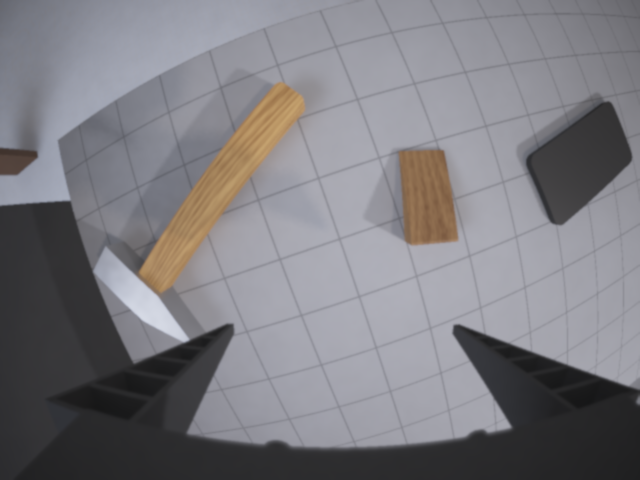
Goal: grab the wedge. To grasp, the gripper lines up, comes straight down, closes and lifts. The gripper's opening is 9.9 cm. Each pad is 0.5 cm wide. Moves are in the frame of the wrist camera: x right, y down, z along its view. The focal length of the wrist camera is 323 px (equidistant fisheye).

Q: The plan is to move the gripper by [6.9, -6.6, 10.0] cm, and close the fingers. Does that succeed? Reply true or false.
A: true

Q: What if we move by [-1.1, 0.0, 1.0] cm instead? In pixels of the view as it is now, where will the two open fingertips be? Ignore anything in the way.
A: [217, 321] and [423, 325]

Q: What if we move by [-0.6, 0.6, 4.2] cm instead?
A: [243, 318] and [415, 320]

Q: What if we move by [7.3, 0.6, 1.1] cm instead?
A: [391, 335] and [553, 322]

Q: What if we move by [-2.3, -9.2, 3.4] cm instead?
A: [211, 147] and [387, 146]

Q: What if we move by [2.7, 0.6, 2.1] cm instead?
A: [297, 330] and [481, 326]

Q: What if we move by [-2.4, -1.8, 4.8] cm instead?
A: [215, 276] and [382, 280]

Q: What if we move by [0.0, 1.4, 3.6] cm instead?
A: [251, 335] and [426, 336]

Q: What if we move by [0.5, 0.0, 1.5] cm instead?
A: [251, 320] and [449, 320]
